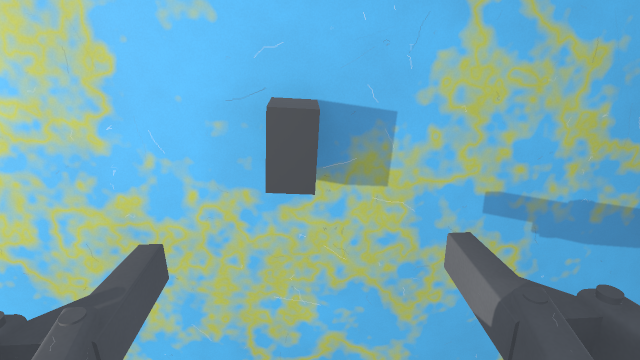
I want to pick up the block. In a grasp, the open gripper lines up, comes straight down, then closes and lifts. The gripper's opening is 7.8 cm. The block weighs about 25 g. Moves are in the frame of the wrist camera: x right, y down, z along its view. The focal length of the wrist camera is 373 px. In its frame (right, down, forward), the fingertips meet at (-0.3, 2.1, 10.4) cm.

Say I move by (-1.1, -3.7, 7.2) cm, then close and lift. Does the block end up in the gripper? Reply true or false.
true

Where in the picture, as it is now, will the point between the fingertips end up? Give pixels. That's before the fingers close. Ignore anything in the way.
(289, 146)
